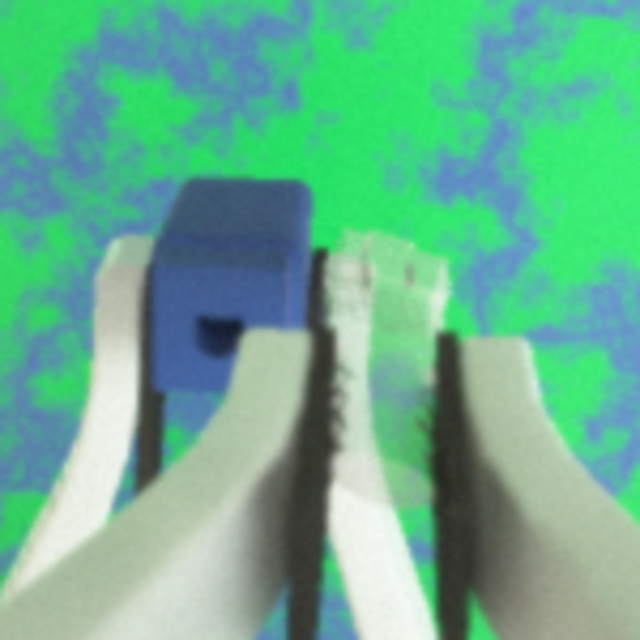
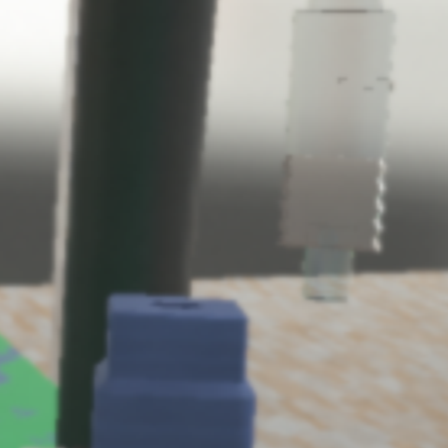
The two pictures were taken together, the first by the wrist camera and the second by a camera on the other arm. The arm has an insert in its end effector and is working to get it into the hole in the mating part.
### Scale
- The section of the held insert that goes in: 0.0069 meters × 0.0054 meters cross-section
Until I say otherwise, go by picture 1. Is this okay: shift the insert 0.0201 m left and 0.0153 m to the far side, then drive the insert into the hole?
No. Twist the insert 16° counterclockwise, as seen from its back end. Then make that move, and push it straight in.

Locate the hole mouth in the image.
[218, 332]

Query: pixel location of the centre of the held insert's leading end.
[387, 249]

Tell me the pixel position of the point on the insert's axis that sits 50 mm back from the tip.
[384, 398]

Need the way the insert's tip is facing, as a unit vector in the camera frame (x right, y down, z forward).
[0.01, -0.21, 0.98]

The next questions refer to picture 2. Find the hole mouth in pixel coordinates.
[176, 304]

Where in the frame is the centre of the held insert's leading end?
[326, 298]

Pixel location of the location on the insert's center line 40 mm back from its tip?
[343, 16]

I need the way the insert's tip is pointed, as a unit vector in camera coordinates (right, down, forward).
[-0.05, 0.99, 0.10]

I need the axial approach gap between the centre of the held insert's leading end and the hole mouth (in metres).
0.0002 m

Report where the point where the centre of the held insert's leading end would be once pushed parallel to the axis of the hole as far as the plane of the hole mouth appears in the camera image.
[326, 299]

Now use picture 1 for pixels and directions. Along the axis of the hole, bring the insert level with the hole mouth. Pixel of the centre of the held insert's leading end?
[387, 248]
